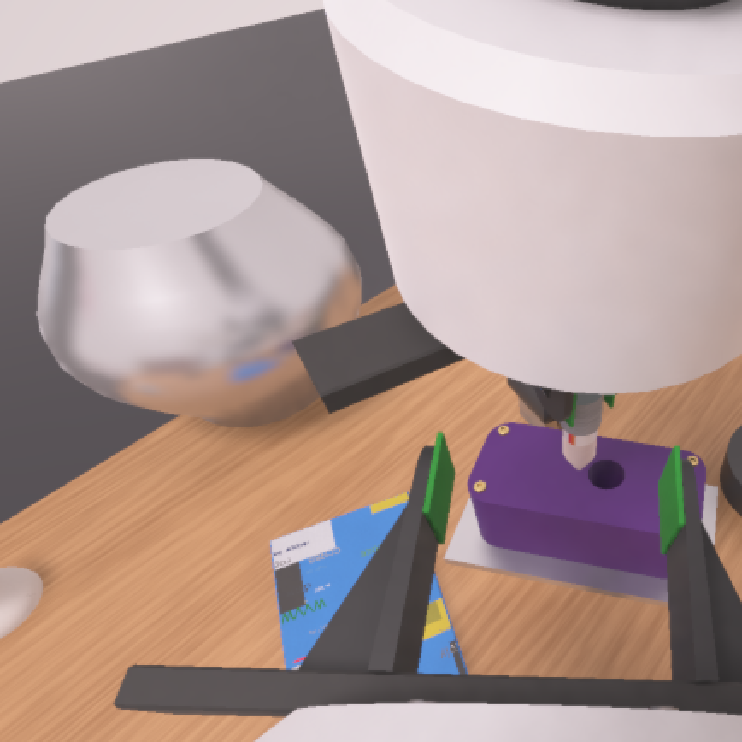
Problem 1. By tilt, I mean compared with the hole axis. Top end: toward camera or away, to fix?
away

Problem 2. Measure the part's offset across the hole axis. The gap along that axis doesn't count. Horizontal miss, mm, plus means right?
-9.6 mm

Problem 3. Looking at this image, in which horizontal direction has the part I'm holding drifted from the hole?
To the left.

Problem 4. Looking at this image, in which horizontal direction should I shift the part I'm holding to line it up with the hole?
To the right.

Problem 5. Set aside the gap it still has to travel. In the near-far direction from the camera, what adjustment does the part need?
Move it farther from the camera.

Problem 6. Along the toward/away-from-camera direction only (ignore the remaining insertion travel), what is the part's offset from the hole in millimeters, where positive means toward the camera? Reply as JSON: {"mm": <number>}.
{"mm": 2.8}
